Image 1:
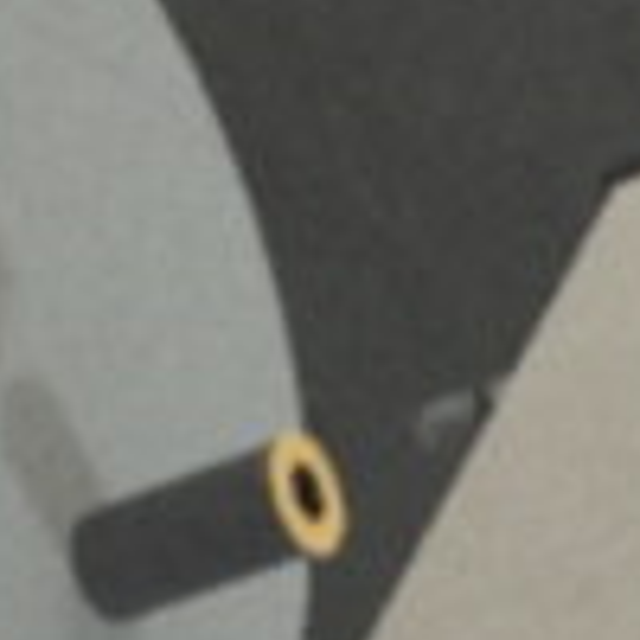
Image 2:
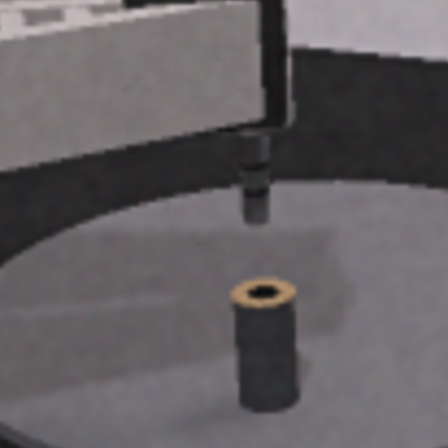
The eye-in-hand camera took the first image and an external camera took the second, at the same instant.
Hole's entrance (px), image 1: (306, 492)
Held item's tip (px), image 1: (428, 435)
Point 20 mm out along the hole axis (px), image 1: (587, 387)
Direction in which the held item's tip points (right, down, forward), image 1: [-0.91, 0.37, 0.19]
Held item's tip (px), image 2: (256, 222)
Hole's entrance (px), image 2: (263, 292)
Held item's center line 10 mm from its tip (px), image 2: (252, 149)
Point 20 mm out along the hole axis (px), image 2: (254, 147)
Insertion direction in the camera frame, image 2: [-0.01, 0.93, 0.37]
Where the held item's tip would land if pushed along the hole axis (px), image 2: (260, 290)
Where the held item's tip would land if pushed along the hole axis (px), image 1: (298, 484)
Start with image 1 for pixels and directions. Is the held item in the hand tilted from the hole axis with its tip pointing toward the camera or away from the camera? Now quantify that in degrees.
Unclear from this view: probably between 11° toward and 19° away. I'd look again from closer, or from another side.
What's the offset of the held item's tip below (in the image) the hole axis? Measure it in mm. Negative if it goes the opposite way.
-0.7
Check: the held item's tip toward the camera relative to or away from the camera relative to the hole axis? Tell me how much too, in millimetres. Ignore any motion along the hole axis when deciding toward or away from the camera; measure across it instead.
0.7 mm toward
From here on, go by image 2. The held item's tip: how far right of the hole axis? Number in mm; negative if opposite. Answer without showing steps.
-0.3
